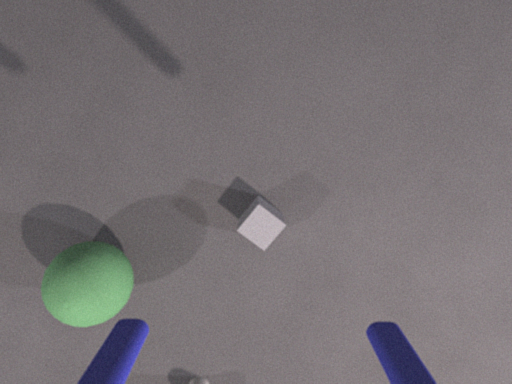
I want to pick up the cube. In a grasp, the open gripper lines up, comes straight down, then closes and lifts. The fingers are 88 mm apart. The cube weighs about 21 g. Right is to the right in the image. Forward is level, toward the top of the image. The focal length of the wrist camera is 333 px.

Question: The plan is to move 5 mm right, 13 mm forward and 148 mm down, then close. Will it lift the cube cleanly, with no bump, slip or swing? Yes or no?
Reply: No
